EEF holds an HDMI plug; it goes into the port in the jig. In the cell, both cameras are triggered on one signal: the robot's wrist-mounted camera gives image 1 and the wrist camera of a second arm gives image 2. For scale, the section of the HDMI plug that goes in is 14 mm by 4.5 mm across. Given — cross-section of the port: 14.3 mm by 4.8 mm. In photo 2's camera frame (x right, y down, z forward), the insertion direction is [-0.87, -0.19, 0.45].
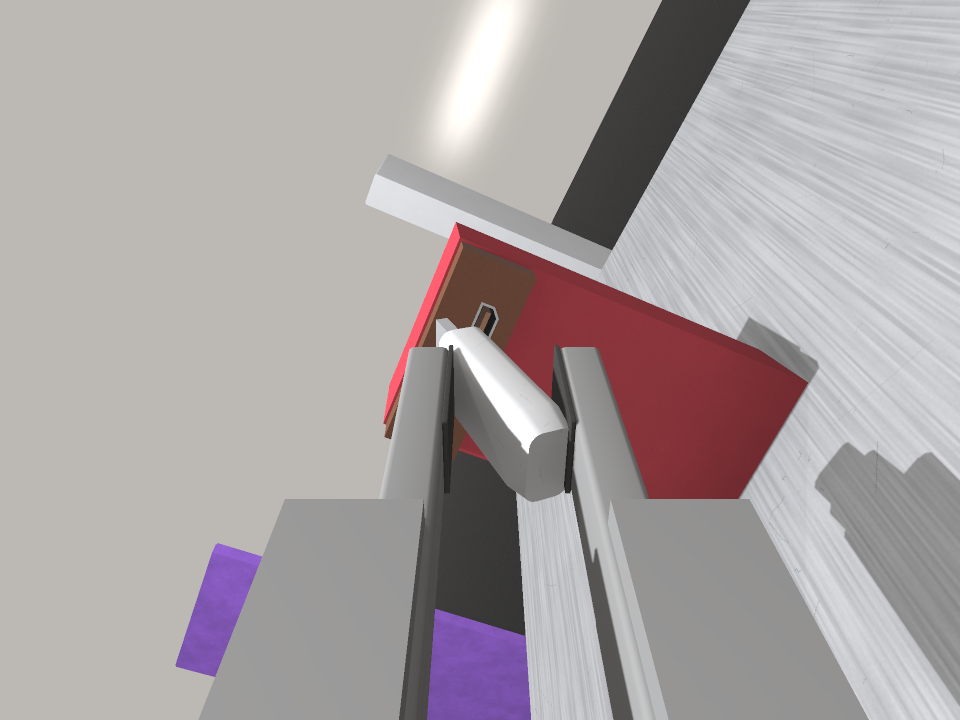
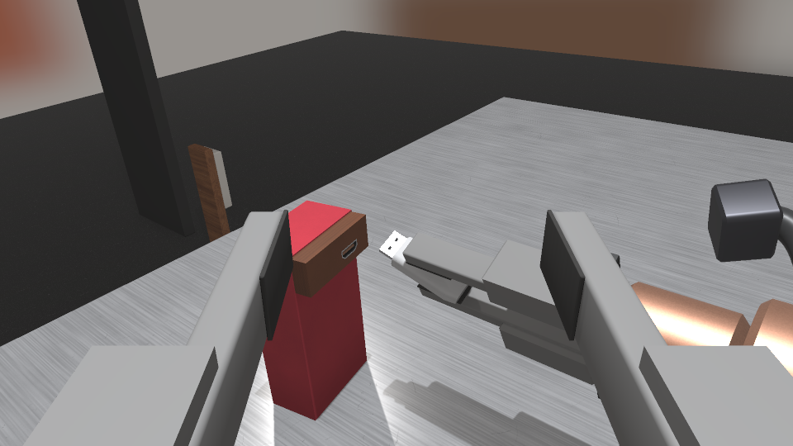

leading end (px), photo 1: (444, 345)
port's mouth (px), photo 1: (480, 332)
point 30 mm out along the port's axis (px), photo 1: (489, 370)
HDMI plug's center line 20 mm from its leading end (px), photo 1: (480, 387)
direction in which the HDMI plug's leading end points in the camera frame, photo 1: [-0.41, -0.45, 0.79]
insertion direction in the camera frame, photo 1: [-0.07, -0.33, 0.94]
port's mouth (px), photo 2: (349, 249)
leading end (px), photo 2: (386, 241)
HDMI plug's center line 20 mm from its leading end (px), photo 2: (417, 261)
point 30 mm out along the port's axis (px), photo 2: (396, 261)
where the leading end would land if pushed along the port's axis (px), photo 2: (347, 232)
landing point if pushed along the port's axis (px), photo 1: (443, 317)

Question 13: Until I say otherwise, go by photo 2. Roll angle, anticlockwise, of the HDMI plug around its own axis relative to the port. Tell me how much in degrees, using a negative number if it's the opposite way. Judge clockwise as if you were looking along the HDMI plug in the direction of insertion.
23.4

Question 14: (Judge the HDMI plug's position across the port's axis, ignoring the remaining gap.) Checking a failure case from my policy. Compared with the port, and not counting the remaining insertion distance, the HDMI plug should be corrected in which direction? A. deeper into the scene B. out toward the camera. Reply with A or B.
A

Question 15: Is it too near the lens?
Yes

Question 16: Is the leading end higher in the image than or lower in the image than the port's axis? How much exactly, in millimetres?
9 mm higher

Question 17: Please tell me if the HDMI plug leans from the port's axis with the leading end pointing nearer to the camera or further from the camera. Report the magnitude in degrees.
13.0 degrees nearer

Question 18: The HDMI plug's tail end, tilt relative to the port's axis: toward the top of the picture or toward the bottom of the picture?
down

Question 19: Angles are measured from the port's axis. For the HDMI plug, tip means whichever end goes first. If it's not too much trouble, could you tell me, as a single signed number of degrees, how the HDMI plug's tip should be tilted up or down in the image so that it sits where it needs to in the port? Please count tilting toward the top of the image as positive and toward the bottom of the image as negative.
-19.1°

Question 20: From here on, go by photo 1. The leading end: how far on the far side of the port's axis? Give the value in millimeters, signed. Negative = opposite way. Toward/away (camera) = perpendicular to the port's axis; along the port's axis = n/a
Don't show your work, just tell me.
-6

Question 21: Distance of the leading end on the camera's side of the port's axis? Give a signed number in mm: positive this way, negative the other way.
6
